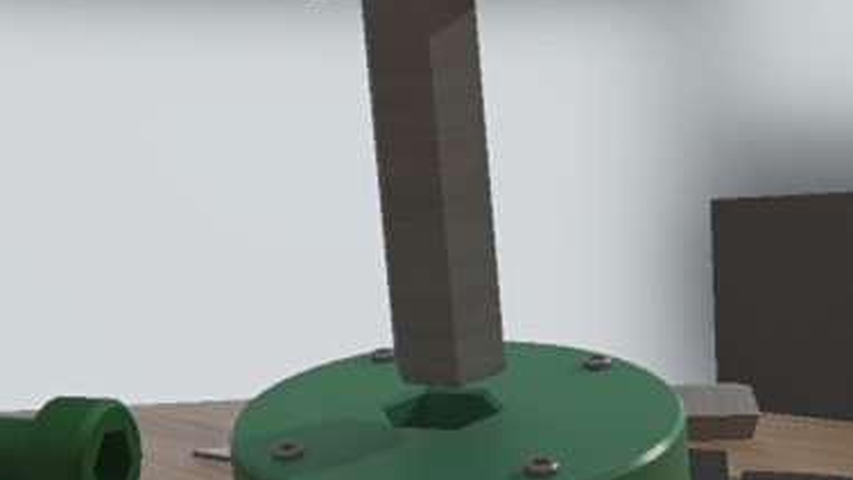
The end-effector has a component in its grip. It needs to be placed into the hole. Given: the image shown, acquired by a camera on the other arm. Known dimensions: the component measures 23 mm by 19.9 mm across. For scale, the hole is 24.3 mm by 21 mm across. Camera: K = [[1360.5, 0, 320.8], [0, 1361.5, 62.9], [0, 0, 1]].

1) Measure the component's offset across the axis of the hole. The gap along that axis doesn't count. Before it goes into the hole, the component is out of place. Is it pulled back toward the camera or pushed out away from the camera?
Pulled back
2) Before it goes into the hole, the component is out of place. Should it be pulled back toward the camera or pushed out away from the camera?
Pushed out
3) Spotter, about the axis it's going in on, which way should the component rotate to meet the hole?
Counterclockwise
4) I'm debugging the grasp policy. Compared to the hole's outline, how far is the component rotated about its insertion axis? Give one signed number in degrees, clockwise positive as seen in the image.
5°
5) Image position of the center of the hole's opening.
(439, 407)
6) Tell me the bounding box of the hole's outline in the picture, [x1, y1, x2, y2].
[382, 388, 497, 428]
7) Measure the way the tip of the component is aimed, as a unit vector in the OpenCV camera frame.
[0.10, 0.99, 0.12]
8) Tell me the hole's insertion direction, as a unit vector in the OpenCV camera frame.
[0.09, 0.99, 0.09]
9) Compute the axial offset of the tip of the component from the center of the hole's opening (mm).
9.5
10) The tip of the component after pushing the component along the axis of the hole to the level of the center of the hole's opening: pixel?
(453, 416)
